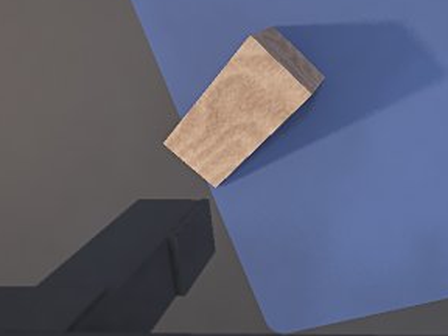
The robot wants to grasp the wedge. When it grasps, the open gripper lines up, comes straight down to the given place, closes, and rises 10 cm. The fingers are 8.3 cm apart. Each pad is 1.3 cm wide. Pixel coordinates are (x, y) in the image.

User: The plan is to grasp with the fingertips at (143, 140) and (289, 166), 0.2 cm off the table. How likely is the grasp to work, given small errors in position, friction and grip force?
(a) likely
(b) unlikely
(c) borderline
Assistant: c
